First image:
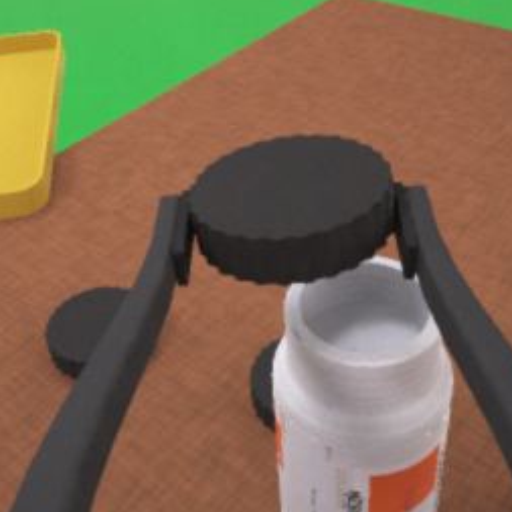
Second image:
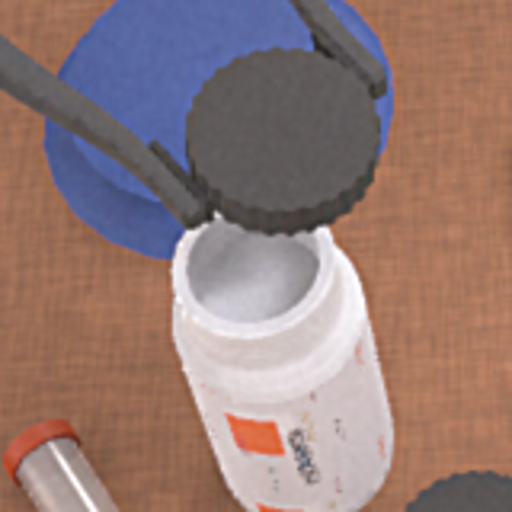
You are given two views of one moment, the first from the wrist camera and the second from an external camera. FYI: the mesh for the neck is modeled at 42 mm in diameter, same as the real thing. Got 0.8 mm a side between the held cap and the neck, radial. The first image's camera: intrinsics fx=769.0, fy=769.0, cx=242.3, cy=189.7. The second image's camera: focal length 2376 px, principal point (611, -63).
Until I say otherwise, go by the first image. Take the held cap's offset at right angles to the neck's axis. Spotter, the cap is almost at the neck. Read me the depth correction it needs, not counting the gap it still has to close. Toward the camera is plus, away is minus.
-4.6 mm

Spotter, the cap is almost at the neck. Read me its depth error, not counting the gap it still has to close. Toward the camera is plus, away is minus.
+4.6 mm

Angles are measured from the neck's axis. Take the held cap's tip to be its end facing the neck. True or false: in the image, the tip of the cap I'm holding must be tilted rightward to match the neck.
False

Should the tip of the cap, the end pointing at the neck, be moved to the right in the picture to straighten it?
No

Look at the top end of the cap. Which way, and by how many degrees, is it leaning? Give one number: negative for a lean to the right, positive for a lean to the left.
+6°

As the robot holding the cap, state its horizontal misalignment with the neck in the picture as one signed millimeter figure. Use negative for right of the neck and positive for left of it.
+17.0 mm

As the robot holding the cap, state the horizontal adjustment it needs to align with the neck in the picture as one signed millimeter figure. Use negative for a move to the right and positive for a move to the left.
-17.0 mm

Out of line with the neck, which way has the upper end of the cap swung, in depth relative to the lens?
Away from the lens

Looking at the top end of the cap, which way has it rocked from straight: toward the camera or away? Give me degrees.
Away from the camera, 5°
